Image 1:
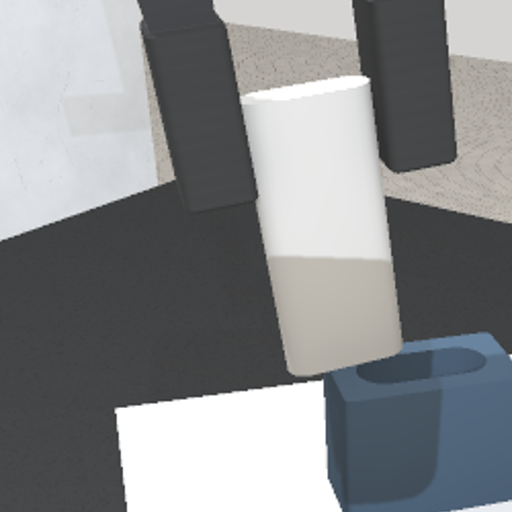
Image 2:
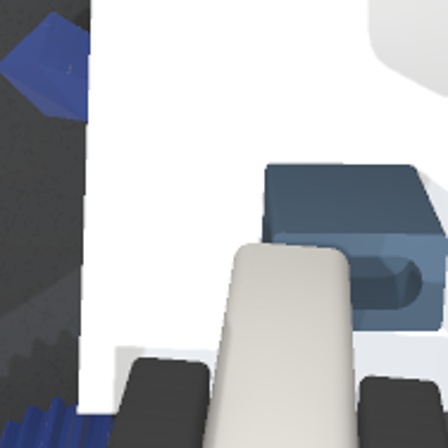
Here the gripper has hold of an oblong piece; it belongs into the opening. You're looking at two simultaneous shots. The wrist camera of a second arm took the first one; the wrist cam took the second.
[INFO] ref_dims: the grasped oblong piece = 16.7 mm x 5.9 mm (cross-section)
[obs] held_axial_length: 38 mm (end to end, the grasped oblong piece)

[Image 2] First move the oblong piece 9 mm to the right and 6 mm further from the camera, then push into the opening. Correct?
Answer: Not yet. Tilt the oblong piece's tail end 6° to the right, pivoting on its tip. Then make that move, and guide it straight in.
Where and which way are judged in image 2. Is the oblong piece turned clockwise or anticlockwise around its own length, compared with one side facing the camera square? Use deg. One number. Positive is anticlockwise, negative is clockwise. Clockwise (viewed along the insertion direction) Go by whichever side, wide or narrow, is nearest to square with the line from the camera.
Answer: 0
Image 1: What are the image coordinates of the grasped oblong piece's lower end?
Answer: x=345, y=356
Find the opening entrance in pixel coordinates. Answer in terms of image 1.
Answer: x=421, y=365
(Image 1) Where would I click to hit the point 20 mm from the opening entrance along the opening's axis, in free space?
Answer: x=423, y=231
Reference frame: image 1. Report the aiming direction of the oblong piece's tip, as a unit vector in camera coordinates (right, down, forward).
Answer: [0.09, 0.85, 0.52]
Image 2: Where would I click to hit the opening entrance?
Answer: x=358, y=282
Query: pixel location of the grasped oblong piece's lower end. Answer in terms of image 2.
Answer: x=290, y=264
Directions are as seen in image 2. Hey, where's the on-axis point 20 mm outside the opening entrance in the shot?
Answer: x=384, y=384
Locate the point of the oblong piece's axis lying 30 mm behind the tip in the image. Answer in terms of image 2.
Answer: x=281, y=429
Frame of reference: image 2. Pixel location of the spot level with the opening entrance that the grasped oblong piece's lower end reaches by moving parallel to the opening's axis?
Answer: x=290, y=260
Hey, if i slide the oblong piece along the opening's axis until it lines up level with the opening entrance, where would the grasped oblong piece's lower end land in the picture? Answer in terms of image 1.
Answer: x=346, y=363
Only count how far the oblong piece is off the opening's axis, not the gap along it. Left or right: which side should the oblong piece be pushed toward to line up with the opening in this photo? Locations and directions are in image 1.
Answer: right
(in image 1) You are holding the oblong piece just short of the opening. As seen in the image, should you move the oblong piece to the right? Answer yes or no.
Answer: Yes
